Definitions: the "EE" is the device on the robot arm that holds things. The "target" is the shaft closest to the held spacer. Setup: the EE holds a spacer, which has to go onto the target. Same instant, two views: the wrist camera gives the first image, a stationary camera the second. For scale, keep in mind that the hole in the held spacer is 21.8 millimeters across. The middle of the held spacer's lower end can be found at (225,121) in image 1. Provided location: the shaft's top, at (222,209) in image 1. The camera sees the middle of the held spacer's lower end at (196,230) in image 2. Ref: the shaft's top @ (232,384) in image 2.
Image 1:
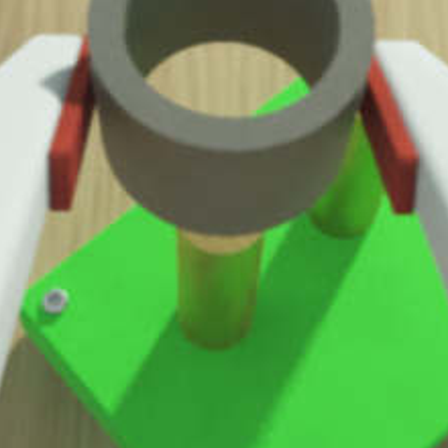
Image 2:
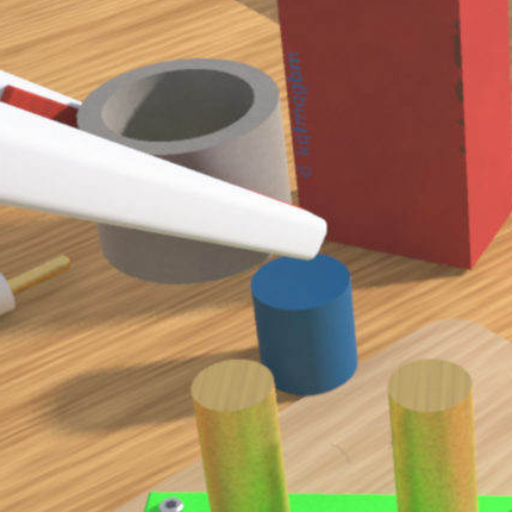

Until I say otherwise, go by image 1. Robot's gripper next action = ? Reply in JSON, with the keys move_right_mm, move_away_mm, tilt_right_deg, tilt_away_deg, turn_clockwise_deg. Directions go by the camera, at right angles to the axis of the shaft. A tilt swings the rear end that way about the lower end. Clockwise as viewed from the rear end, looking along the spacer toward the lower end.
{"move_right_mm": 0.3, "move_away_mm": 2.2, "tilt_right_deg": 0, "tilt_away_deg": 0, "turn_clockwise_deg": 0}
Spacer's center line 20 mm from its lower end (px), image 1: (231,27)
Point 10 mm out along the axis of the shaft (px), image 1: (223,178)
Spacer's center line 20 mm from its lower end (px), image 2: (179,111)
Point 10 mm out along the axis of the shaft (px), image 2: (225,333)
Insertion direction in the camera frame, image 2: [0.09, 0.87, 0.49]
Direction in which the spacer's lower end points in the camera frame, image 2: [0.09, 0.87, 0.49]
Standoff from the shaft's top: 29.9 mm
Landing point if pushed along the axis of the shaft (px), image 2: (220,390)
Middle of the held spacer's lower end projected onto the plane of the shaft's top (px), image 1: (219,223)
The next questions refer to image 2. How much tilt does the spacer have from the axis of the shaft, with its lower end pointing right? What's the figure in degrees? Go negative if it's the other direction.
0
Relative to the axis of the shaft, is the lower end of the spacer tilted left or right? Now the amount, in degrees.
0 degrees
